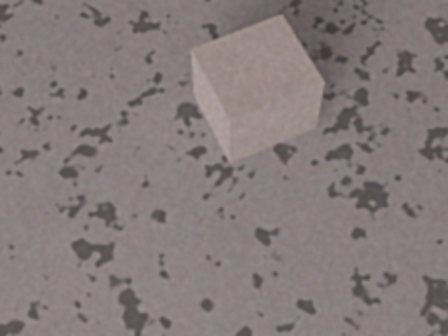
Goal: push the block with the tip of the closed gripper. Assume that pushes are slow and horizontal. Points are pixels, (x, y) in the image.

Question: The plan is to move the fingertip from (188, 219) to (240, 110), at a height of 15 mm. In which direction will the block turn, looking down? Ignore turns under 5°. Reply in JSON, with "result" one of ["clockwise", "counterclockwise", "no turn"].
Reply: {"result": "no turn"}
